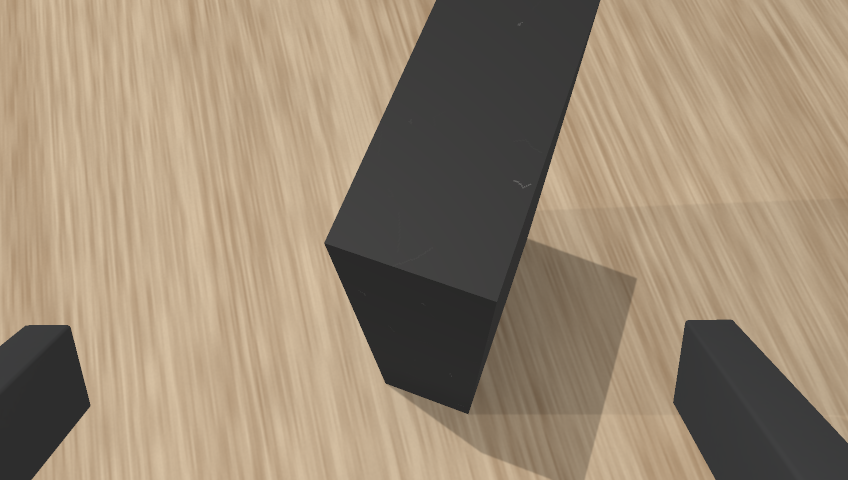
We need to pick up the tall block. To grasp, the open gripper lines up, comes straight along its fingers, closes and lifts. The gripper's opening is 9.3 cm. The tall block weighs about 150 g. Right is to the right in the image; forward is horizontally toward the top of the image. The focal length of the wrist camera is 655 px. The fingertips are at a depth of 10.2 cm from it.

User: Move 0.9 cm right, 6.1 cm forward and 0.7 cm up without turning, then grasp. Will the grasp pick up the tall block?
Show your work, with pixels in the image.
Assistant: Open fingertips: (180, 25) and (693, 15)
Their height above the table: 9.9 cm
Way in: clear.
The fingers overlap it by 2.0 cm from their tips.
Width at the pads: 3.3 cm
Once gripped, the pads press on it head-on.
Weight: about 150 g
Center of mass: (464, 239)
The pads can hold that.
Answer: Yes.
